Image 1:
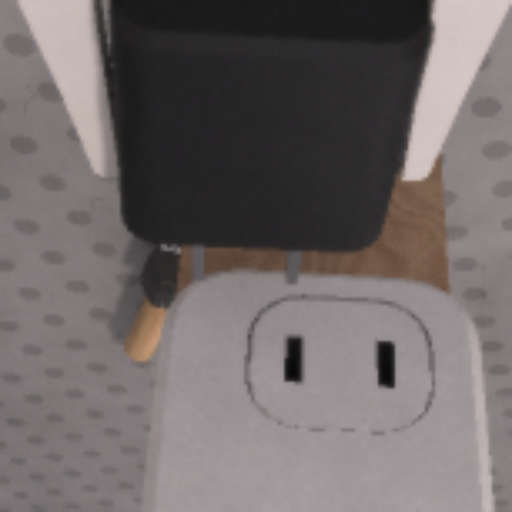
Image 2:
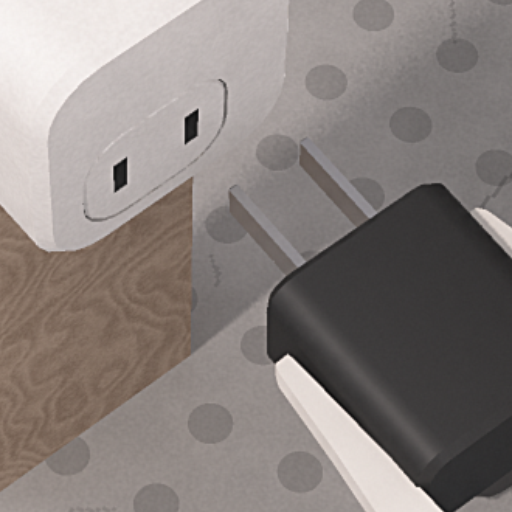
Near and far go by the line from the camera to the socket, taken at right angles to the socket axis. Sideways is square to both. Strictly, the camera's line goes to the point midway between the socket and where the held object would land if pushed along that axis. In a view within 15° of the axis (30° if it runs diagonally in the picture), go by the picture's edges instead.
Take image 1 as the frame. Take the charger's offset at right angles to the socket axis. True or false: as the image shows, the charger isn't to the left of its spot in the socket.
False
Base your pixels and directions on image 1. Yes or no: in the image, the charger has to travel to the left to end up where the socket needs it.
No
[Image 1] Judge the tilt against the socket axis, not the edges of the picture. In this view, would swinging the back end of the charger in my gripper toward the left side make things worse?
No
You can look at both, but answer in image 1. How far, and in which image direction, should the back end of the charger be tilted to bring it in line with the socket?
2° to the left
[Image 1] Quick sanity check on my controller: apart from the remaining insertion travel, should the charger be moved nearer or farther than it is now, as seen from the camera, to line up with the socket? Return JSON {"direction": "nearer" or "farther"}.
{"direction": "nearer"}
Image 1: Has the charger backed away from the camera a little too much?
Yes
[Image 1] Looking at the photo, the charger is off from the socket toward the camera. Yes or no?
No
